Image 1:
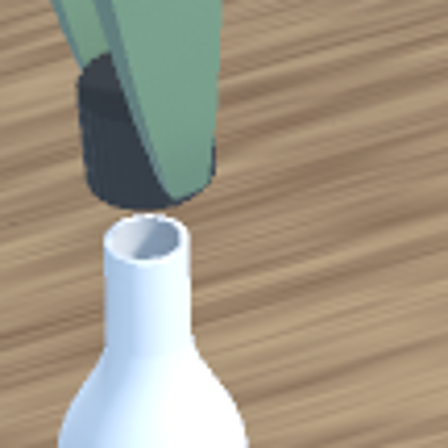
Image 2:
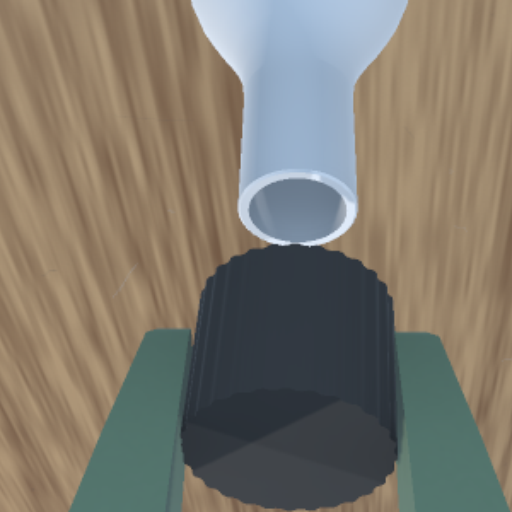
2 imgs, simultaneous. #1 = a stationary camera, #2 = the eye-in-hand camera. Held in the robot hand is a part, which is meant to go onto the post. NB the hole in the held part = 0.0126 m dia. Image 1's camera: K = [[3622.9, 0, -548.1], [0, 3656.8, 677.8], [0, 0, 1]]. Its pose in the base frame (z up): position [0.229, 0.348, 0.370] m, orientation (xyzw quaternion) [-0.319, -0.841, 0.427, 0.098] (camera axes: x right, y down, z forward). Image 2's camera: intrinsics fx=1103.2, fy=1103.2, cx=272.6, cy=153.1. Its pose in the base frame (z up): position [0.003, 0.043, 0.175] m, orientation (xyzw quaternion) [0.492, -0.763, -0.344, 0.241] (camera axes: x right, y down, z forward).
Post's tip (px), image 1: [146, 238]
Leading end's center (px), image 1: [150, 170]
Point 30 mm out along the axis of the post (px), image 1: [141, 40]
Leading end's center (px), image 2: [296, 309]
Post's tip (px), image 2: [297, 211]
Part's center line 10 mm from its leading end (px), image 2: [290, 408]
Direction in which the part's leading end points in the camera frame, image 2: [0.06, -0.67, 0.74]
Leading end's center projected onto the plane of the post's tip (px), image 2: [297, 217]
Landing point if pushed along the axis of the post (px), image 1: [152, 236]

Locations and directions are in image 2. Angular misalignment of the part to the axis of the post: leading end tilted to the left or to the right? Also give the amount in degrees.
Right, 2 deg

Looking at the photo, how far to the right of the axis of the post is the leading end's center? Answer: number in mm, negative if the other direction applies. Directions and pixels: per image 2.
0.0

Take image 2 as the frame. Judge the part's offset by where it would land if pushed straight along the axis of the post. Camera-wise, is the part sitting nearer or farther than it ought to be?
farther

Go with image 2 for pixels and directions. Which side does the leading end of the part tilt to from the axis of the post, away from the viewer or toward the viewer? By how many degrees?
Away, 4 deg

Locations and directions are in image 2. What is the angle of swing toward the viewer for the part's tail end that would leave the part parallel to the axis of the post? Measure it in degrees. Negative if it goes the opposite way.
-4
